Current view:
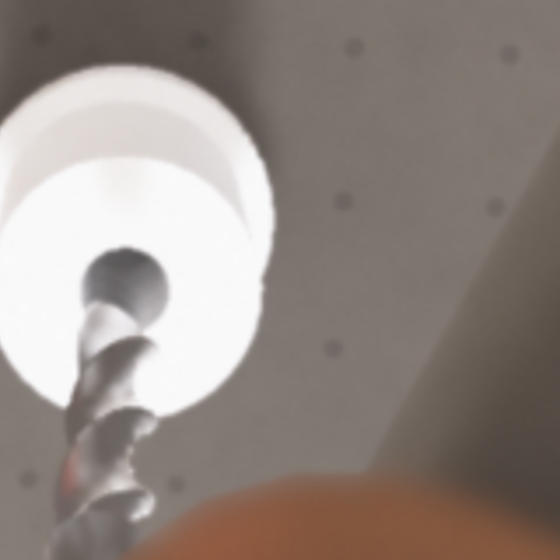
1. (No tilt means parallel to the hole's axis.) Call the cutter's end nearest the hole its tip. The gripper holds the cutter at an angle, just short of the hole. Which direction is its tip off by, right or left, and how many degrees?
Right, 2 degrees

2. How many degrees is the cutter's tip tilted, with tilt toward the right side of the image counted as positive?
2°

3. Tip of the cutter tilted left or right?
Right

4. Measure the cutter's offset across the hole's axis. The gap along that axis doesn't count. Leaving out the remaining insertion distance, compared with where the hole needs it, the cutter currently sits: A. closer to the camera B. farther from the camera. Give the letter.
B
